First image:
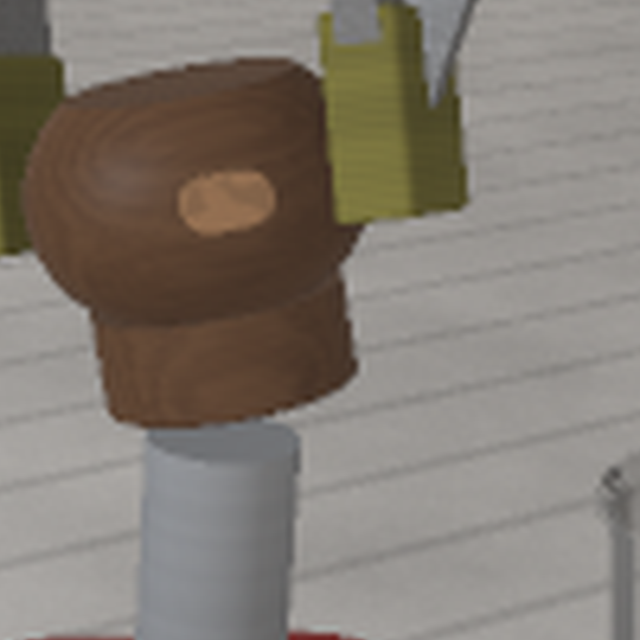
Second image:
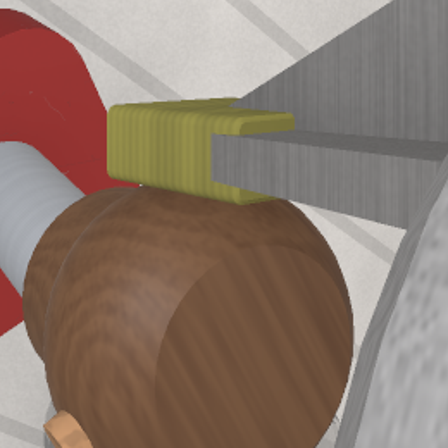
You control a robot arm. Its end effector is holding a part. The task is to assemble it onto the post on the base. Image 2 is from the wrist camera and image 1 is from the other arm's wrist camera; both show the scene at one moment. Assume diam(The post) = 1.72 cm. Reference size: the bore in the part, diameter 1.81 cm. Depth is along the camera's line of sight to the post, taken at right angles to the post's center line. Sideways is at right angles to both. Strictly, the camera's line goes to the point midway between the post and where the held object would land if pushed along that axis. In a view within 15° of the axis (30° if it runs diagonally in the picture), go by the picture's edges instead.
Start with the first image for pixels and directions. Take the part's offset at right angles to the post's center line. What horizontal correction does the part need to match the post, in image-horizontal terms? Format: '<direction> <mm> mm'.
left 0.7 mm
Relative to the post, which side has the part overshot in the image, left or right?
Right
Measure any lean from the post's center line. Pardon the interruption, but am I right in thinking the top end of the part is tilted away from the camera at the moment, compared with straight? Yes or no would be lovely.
Yes
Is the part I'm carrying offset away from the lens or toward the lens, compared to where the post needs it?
It's offset away from the lens.
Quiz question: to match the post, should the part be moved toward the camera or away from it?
Toward it
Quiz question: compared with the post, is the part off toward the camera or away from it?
Away from it
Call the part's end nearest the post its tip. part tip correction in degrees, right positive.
-13
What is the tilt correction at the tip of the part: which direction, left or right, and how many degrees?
Left, 13°
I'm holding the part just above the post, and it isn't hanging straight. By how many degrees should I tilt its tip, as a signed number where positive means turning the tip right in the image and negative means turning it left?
-13°
